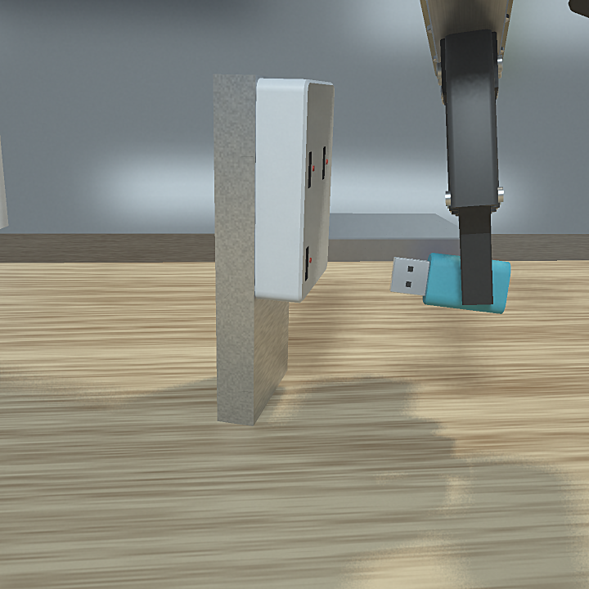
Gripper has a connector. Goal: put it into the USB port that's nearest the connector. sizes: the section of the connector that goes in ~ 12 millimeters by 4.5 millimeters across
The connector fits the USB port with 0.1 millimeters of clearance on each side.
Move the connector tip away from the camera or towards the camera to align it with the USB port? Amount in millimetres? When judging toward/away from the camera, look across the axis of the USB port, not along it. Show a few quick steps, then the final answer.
Leading end at x=392, y=274, USB port at x=306, y=263
Gap along the axis ≈ 30.5 mm
Pushed straight in, it lands at x=306, y=267
Its miss has a component of 0.5 px towards the camera
Scale that way ≈ 0.56 px/mm
Offset = 0.5 / 0.56 = 0.9 mm
Final answer: Away, 0.9 mm
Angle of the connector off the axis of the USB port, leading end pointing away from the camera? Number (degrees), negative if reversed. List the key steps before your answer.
If it were straight, the connector would be seen about 86° from end-on
It's seen about 96° from end-on
Its rear end leans 96 - 86 = 10° away from the camera, so its leading end points towards the camera
Final answer: -10
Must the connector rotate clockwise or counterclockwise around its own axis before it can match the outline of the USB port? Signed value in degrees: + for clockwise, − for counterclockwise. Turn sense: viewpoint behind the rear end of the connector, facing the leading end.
-12
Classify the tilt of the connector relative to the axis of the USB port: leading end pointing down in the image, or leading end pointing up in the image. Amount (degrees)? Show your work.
Leading end at x=392, y=274
30 mm back along its center line: x=479, y=284
If it were straight, that would be at x=481, y=281
The difference has a component of 3.4 px down in the image
At about 2.94 px/mm, that's 3.4 / 2.94 = 1.2 mm
Its rear end leans asin(1.2 / 30) = 2° that way, so its leading end points up in the image
Final answer: Up, 2°
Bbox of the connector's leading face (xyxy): [389, 256, 395, 291]
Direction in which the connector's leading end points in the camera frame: [-0.99, -0.12, 0.04]
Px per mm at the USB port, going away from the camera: 0.6
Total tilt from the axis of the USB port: 10°
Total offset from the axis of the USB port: 1.4 mm
